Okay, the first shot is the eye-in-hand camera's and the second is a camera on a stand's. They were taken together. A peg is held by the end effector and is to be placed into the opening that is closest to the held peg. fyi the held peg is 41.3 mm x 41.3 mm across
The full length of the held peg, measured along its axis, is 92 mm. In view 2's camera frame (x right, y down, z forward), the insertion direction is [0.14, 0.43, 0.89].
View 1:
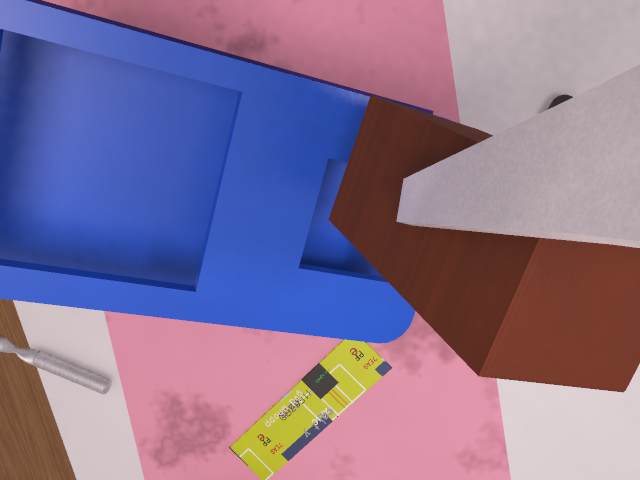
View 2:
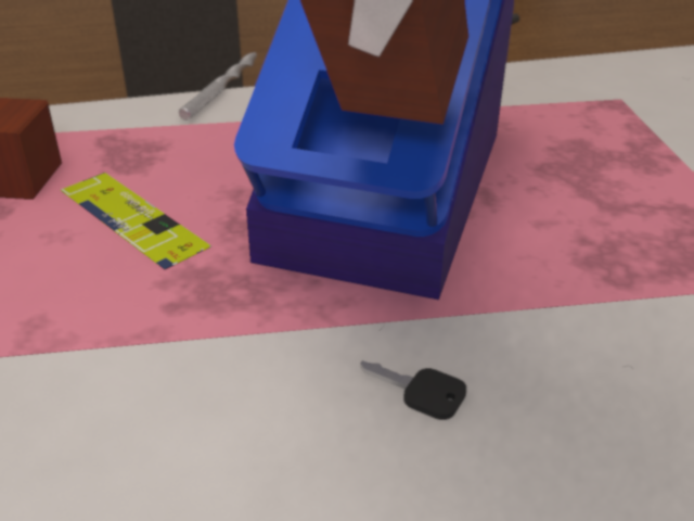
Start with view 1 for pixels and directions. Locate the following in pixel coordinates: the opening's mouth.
(365, 224)

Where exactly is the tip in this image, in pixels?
(402, 172)

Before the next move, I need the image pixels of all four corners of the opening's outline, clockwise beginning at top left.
(328, 158), (430, 181), (398, 284), (298, 268)

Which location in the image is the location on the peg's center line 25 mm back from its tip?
(439, 196)

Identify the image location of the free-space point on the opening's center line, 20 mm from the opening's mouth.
(385, 241)

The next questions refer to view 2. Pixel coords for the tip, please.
(406, 75)

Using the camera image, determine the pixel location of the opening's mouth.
(351, 114)

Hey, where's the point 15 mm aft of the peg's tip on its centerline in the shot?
(400, 51)

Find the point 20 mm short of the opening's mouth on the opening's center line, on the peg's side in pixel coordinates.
(344, 85)

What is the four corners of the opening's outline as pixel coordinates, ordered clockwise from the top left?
(318, 69), (410, 81), (386, 163), (291, 148)

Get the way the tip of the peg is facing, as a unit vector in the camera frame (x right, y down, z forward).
[0.21, 0.40, 0.89]

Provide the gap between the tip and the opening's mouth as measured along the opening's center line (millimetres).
26.2

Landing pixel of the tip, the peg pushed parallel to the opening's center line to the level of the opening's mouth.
(410, 114)

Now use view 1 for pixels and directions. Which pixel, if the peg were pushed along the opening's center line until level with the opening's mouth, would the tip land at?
(373, 157)

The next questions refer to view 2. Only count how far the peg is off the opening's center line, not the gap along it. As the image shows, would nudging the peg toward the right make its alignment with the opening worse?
Yes

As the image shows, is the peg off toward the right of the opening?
Yes

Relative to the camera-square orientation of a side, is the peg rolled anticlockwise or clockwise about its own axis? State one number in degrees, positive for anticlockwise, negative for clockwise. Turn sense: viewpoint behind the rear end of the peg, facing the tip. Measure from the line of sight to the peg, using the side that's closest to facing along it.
-26

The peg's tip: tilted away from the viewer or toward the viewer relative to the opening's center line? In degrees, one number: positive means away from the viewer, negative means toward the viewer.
1

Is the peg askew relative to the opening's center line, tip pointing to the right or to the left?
right

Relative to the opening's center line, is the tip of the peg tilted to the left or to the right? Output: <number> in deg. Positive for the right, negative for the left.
4

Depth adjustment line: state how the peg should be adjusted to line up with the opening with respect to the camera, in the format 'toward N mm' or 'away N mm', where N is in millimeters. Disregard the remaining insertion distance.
away 5.7 mm

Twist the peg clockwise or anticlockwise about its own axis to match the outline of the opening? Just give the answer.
anticlockwise
